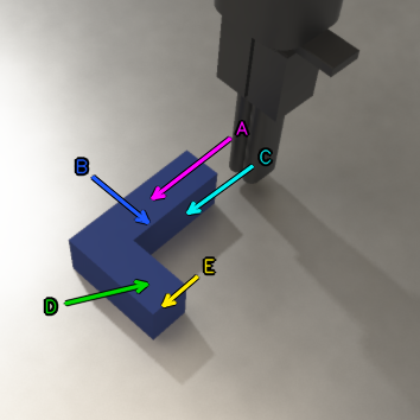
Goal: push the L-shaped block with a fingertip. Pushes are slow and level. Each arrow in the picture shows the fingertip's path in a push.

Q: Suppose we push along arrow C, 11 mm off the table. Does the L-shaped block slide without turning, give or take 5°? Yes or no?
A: Yes
